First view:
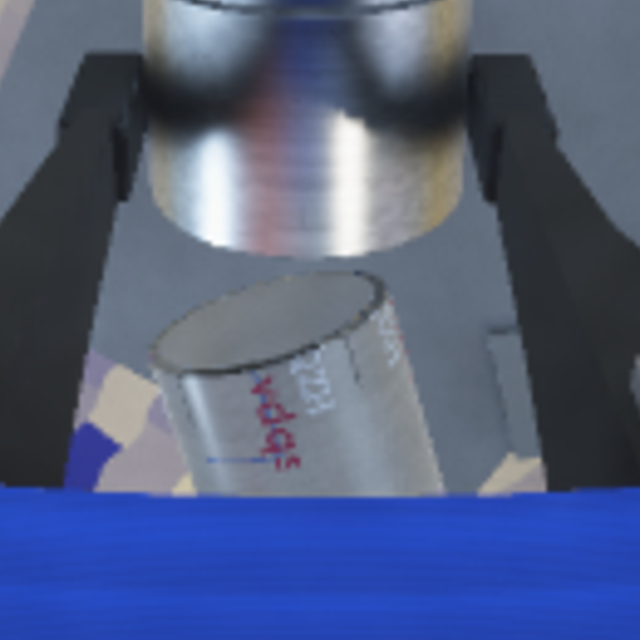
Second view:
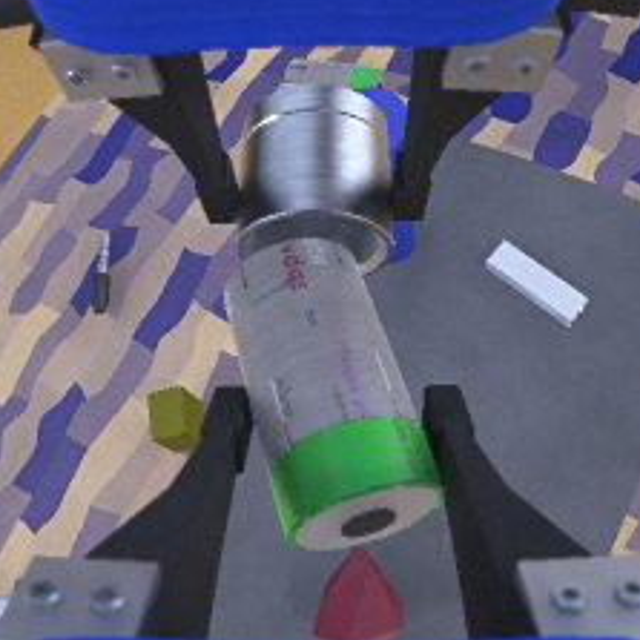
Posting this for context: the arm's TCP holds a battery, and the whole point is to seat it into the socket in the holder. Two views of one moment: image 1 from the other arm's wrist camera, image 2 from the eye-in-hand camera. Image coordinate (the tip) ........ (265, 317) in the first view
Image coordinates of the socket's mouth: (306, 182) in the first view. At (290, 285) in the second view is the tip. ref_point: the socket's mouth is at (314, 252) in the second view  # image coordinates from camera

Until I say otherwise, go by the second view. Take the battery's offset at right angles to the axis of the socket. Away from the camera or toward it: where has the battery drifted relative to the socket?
Toward it
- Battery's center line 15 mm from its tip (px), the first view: (297, 416)
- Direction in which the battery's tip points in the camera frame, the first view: [-0.27, -0.95, -0.12]
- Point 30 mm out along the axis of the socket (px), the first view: (305, 364)
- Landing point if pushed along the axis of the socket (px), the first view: (264, 220)
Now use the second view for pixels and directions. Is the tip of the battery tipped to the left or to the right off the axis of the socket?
Left
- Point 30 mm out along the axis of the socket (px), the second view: (314, 360)
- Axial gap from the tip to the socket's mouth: 1.5 cm
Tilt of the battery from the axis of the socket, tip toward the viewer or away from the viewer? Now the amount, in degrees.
14° away
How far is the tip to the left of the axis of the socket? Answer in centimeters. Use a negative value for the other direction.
0.6
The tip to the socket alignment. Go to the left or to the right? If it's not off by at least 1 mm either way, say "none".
Right
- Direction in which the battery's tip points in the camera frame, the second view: [-0.27, -0.82, 0.51]
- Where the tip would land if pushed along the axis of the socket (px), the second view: (292, 231)
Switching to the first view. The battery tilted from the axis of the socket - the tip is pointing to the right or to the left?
Left
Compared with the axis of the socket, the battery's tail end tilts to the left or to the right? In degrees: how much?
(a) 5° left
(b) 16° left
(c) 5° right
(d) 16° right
d
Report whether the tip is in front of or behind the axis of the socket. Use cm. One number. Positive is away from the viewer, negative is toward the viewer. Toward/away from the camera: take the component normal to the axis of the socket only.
-1.1
